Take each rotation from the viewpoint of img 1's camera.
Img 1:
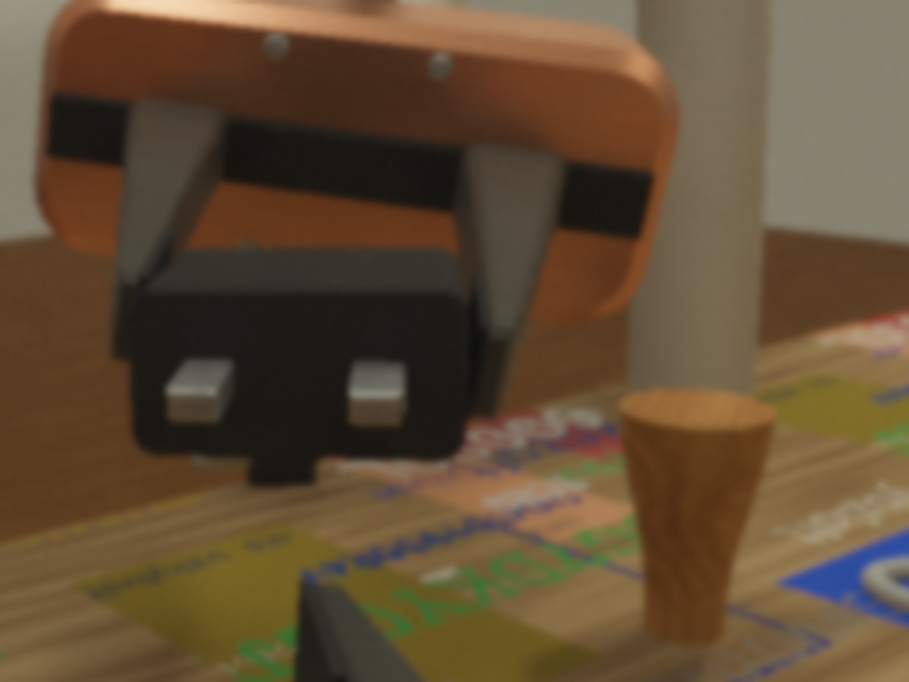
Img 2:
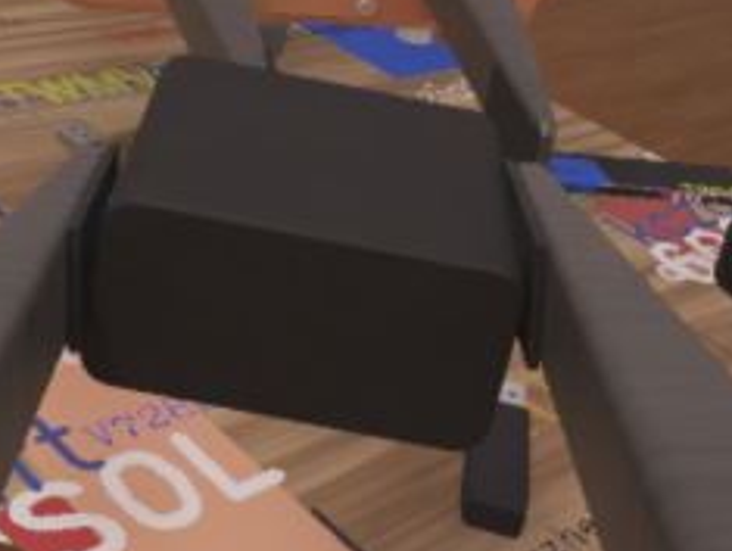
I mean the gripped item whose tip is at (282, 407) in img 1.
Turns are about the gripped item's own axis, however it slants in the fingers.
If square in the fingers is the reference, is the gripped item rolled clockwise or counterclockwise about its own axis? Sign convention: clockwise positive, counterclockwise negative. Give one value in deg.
-8.9
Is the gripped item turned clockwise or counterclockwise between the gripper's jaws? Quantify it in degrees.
Counterclockwise, 8.9°
